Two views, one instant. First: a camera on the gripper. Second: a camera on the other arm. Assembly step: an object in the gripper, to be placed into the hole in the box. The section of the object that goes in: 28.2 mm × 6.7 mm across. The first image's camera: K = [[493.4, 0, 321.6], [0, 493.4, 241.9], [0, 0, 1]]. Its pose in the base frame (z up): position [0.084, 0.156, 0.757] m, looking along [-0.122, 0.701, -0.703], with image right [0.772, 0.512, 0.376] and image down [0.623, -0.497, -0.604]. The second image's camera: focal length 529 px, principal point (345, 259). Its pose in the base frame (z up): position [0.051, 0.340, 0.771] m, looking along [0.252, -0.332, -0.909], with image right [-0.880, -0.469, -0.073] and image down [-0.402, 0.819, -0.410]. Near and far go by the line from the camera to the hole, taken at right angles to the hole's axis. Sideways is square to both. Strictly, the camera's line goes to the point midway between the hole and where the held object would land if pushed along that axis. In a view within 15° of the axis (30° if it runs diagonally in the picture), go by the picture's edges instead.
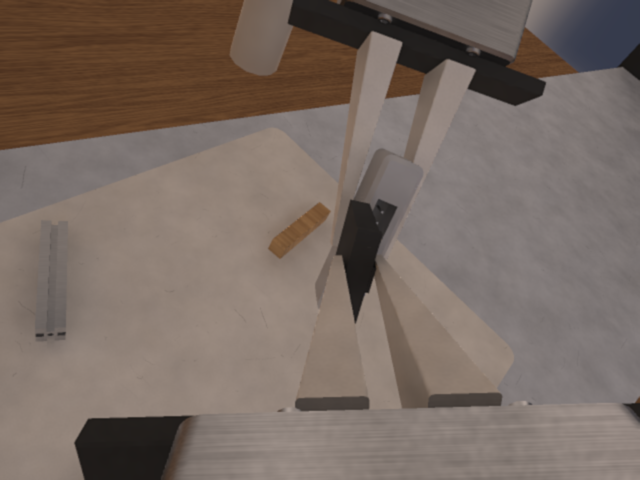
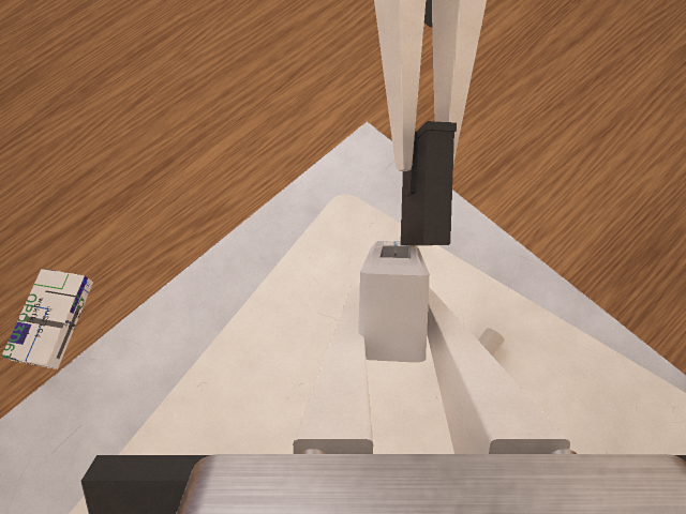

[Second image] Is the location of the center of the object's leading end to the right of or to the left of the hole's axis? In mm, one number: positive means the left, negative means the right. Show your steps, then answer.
Leading end at (422, 245), hole at (395, 251)
Gap along the axis ≈ 1.7 mm
Pushed straight in, it lands at (422, 251)
Its miss has a component of 27.2 px to the right
Scale that way ≈ 3.78 px/mm
Offset = 27.2 / 3.78 = 7.2 mm
So: -7.2
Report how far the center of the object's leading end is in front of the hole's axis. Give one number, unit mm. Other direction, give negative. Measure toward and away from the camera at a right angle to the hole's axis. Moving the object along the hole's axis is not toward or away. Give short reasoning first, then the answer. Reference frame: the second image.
The second image: leading end at (422, 245), hole at (395, 251)
The first image: leading end at (349, 239), hole at (370, 240)
Let g be the gap along the axis, d the offset away from the second image's camera, and s the offset to the right in the second image
s ≈ 7.2 mm
In the second image it looks 1.9 mm out along the axis: 0.99 g + 0.11 d = 1.9
In the first image it looks -6.1 mm across the axis (right is positive): -0.81 d - 0.59 s = -6.1
Solving: g = 1.7 mm, d = 2.3 mm
So: -2.3
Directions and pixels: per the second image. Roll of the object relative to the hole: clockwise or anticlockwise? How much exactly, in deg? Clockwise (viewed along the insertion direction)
11° anticlockwise
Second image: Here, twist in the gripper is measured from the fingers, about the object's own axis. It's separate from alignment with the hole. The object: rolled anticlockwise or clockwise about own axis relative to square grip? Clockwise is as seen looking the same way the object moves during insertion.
Clockwise
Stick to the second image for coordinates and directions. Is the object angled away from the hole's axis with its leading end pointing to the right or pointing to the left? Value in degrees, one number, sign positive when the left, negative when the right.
0
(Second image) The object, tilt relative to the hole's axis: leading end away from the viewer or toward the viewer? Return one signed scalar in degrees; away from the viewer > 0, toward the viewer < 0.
-6
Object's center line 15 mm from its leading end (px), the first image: (352, 257)
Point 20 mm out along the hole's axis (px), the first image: (380, 258)
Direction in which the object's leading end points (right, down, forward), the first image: [-0.02, -0.39, 0.92]
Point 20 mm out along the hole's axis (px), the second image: (398, 175)
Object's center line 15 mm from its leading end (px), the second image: (424, 188)
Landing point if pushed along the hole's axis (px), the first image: (348, 238)
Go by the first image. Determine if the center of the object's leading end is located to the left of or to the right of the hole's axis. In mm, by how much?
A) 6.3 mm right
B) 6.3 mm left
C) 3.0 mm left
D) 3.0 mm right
B
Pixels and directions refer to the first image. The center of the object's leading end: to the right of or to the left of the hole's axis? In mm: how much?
6.3 mm left
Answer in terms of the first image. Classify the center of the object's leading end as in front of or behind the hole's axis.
In front
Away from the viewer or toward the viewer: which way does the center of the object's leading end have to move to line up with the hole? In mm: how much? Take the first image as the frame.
4.1 mm away
